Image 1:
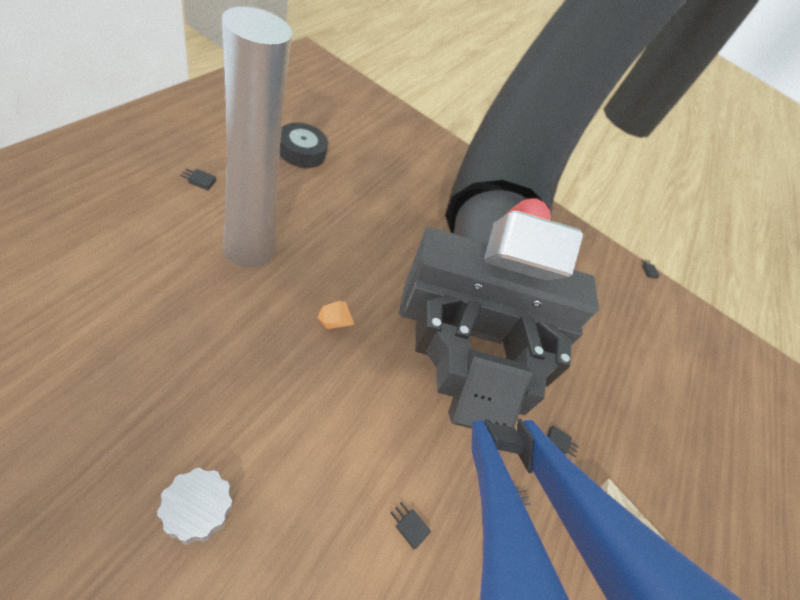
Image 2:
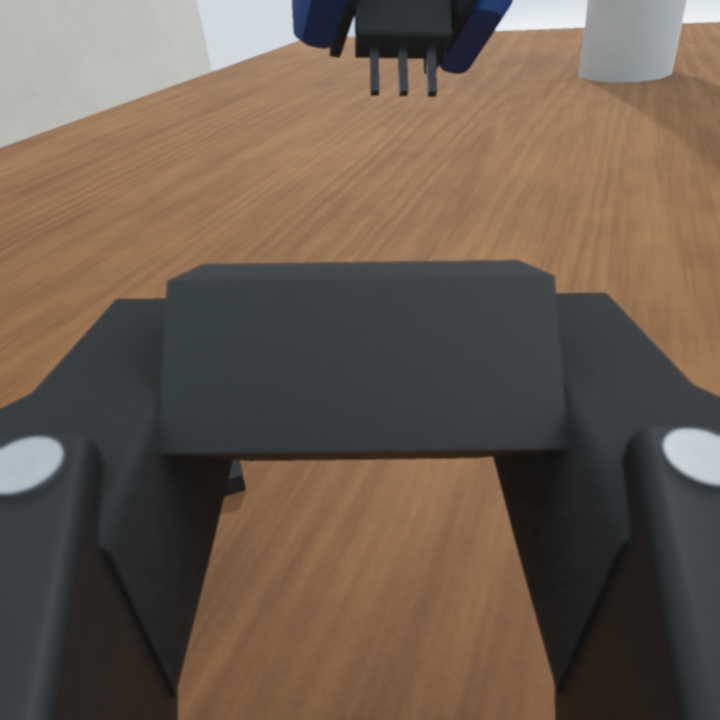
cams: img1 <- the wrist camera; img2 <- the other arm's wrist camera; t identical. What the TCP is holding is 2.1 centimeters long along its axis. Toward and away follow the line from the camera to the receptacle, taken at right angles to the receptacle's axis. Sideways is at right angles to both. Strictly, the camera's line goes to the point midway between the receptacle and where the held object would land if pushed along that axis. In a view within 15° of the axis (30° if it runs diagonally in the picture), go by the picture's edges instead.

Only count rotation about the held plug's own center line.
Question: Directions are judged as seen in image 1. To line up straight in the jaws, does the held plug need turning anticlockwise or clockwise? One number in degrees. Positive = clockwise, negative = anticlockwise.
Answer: -13
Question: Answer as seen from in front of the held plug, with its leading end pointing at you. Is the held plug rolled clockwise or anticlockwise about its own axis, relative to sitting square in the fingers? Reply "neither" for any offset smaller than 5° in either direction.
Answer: anticlockwise
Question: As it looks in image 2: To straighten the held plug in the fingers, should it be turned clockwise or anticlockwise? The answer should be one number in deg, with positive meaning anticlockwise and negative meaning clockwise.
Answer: -13
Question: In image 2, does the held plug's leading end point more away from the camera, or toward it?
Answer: toward
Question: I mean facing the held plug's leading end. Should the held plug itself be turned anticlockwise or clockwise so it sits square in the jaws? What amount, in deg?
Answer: clockwise, 13°
